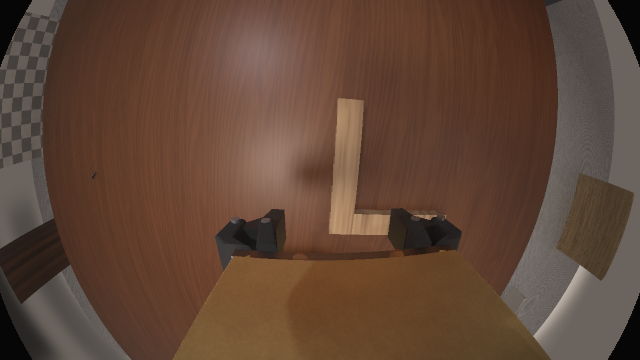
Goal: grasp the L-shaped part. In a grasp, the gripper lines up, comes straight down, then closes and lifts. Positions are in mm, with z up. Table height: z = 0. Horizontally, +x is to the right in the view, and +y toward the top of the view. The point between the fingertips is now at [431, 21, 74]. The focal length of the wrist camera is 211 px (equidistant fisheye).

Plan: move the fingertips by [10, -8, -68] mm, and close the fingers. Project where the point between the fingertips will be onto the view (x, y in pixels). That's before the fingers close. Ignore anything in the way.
[343, 198]

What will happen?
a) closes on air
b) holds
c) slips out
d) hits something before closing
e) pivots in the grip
b
